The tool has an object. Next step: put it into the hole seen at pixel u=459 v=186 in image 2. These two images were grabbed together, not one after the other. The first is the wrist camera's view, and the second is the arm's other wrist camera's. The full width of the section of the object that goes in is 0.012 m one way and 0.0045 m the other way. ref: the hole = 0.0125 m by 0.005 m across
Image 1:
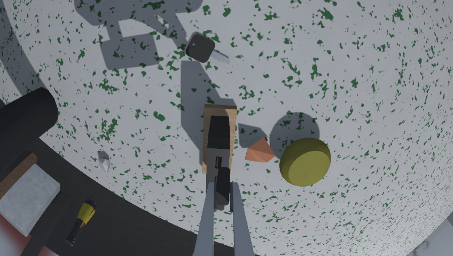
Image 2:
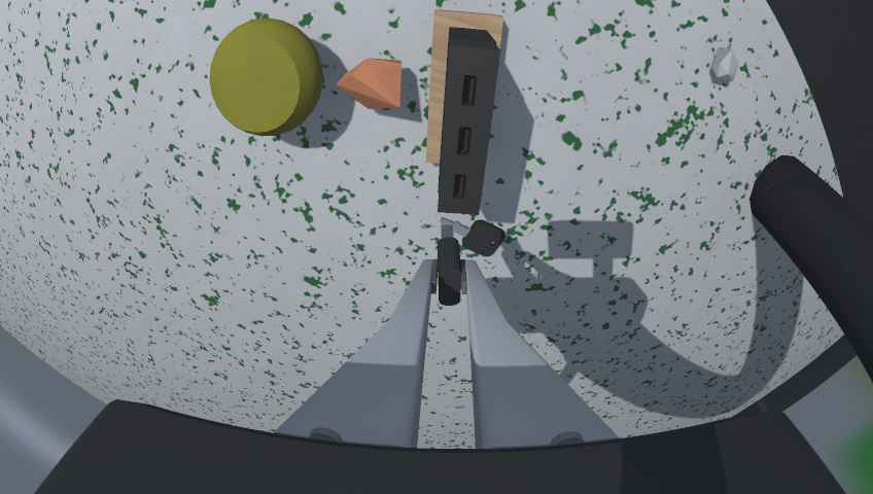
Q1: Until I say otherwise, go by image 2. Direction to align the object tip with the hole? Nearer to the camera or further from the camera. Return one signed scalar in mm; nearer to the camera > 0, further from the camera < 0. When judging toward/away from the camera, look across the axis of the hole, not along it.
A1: 11.2
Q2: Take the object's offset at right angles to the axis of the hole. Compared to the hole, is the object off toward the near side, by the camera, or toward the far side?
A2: Toward the far side, 11.2 mm.
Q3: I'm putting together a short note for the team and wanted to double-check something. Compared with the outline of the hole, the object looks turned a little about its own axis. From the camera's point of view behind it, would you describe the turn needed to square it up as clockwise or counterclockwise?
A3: Clockwise
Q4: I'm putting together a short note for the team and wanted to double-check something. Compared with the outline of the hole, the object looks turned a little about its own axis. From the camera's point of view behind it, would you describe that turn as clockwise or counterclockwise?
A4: Counterclockwise
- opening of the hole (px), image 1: (218, 162)
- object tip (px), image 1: (224, 167)
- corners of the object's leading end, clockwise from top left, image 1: (221, 160), (228, 160), (227, 173), (221, 173)
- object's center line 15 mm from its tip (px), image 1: (223, 180)
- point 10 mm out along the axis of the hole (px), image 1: (218, 169)
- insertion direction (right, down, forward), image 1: [-0.02, -0.44, 0.90]
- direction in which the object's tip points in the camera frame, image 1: [0.02, -0.42, 0.91]
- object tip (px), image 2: (446, 236)
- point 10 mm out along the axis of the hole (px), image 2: (460, 198)
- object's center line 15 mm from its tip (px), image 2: (448, 260)
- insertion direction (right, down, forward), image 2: [0.02, -0.62, 0.78]
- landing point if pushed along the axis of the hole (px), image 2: (447, 208)
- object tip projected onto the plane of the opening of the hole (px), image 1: (224, 151)
